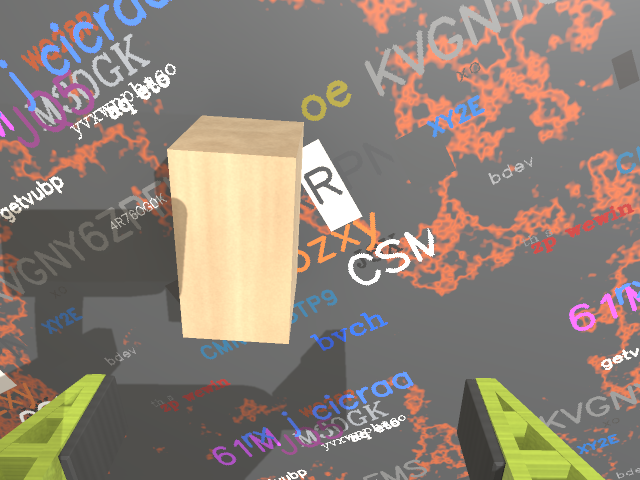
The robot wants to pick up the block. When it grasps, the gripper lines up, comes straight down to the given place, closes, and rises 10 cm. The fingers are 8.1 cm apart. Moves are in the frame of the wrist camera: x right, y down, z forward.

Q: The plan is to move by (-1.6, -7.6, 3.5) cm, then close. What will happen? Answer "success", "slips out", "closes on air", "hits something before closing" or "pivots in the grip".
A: success

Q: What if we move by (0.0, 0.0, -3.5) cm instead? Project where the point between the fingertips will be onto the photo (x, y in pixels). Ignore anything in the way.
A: (277, 475)
